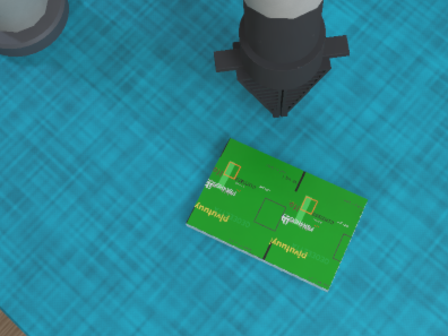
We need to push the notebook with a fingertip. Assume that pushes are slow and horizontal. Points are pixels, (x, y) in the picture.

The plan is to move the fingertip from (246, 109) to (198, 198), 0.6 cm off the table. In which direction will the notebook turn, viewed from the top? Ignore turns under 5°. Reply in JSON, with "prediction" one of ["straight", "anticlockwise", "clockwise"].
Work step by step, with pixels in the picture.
In the picture, it goes mostly down.
The center of mass is at (277, 212).
The push's line passes left of the center of mass.
Pushing down, left of the center of mass, turns it counterclockwise.
Answer: {"prediction": "anticlockwise"}
